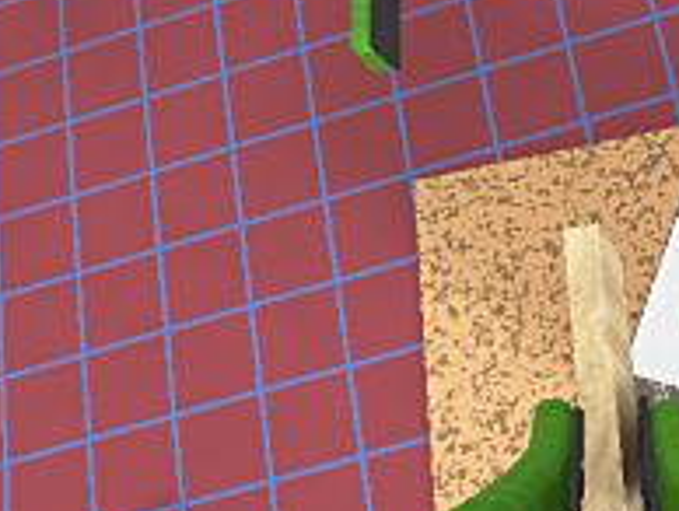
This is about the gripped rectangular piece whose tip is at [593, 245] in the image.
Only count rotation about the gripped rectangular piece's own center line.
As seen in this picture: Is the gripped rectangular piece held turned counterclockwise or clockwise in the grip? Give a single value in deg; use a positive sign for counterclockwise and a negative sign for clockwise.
18
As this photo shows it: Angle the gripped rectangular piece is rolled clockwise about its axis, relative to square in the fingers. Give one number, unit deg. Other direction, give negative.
-18
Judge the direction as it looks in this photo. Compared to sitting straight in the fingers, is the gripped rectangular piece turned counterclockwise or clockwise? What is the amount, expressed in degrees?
Counterclockwise, 18 deg
